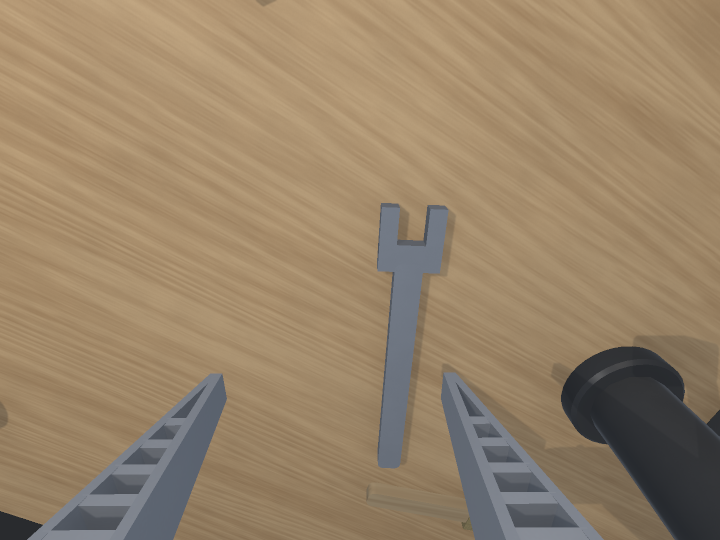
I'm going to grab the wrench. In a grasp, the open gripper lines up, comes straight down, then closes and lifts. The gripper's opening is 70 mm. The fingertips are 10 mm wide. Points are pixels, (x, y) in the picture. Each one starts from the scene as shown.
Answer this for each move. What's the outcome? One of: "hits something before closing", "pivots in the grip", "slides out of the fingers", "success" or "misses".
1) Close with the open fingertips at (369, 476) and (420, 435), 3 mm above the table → slides out of the fingers
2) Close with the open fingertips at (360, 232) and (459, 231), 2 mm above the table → pivots in the grip
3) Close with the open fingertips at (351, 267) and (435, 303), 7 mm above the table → pivots in the grip
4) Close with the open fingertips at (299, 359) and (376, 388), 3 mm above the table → hits something before closing
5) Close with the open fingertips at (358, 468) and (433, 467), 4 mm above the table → misses
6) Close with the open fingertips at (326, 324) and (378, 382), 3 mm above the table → hits something before closing
